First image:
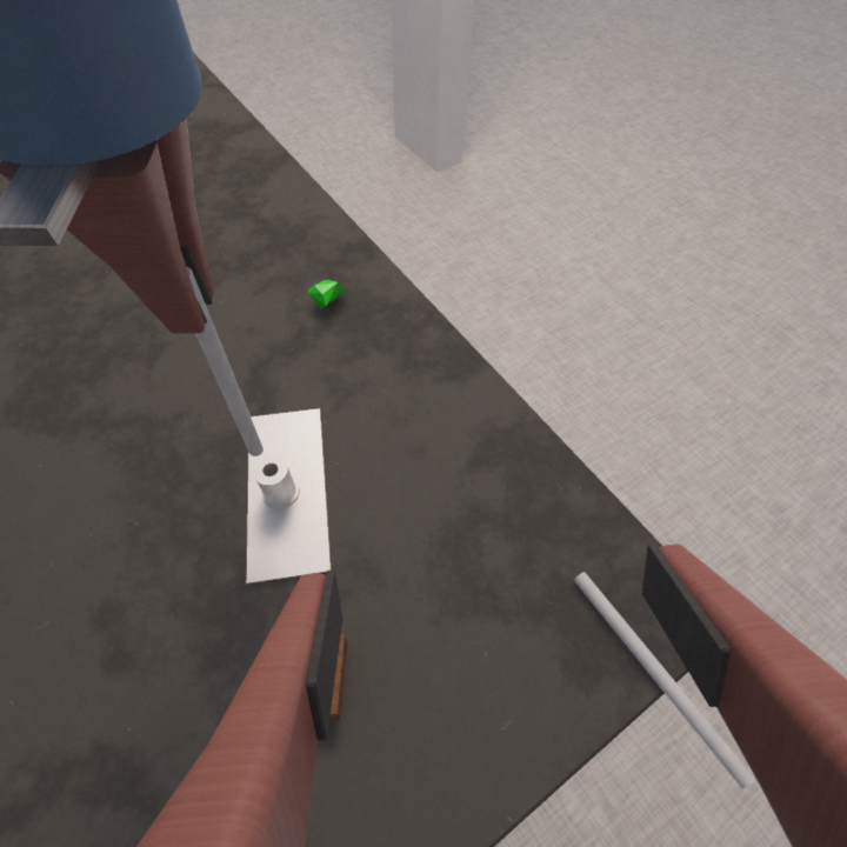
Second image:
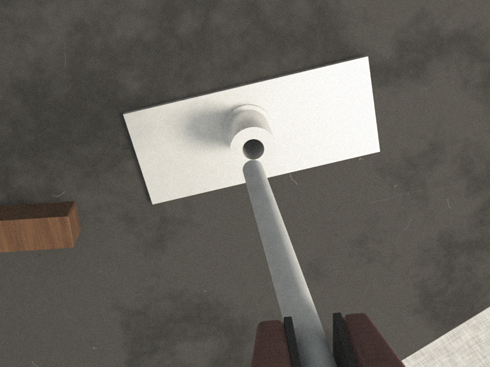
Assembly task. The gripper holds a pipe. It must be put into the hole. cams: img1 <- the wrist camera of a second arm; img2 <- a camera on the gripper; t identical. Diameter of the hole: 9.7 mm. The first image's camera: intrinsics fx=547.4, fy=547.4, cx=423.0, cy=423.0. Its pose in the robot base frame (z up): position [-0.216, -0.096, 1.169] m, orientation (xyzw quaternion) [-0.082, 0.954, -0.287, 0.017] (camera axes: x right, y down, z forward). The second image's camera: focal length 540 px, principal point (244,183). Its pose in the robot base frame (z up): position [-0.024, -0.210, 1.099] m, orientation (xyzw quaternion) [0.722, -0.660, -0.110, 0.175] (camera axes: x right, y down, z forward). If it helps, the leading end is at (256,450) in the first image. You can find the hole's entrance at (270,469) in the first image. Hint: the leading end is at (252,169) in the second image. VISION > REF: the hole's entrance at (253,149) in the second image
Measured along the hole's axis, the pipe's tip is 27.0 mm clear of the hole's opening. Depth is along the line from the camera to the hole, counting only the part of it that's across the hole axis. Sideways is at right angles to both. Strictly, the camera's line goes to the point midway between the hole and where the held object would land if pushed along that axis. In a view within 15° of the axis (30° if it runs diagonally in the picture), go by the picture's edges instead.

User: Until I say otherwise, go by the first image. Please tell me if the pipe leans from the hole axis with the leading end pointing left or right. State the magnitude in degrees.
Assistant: 1 degree left
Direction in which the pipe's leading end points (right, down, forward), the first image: [-0.02, 0.58, 0.82]
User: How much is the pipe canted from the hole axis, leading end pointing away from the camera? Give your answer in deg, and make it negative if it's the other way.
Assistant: -2
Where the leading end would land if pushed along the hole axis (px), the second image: (247,146)
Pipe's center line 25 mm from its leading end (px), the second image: (261,196)
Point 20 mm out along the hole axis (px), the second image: (257,166)
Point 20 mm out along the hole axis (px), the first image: (262,453)
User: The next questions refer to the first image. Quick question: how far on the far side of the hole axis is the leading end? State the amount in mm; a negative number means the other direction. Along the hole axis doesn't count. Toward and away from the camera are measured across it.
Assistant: -1.3
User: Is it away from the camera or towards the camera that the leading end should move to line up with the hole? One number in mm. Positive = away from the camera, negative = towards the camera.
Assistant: 1.3
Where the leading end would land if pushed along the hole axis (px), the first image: (267,473)
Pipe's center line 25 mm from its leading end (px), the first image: (245,424)
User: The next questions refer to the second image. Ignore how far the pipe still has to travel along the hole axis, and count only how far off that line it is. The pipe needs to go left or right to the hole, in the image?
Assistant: Right
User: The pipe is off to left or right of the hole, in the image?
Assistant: Left
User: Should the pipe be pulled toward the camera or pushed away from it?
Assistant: pushed
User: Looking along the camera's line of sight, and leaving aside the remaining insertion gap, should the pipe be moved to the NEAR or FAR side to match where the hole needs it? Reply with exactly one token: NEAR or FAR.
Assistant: FAR
